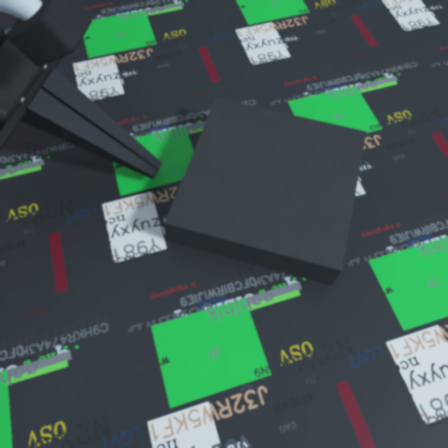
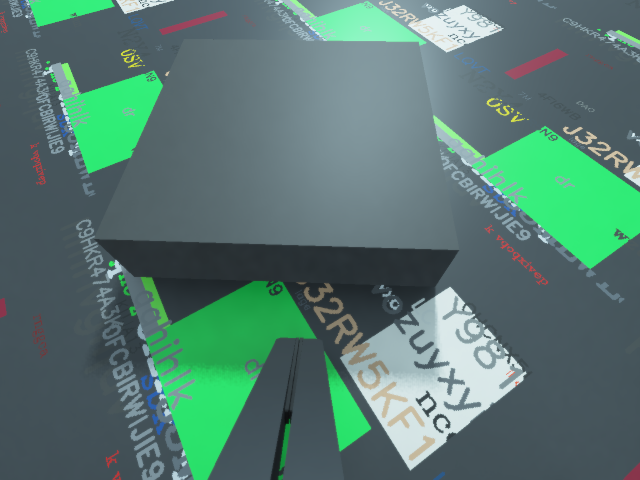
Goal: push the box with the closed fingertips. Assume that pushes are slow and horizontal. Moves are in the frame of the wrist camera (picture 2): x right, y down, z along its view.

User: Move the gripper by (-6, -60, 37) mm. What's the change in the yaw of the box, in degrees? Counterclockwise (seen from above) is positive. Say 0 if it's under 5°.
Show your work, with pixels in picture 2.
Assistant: The push goes from (299, 343) to (292, 190).
In picture 2, it goes mostly up.
The center of mass is at (292, 145). Projected to the push's height, it's at (293, 153).
The push's line passes through the center of mass.
Pushing up, through the center of mass, slides it with almost no turn.
Answer: 0
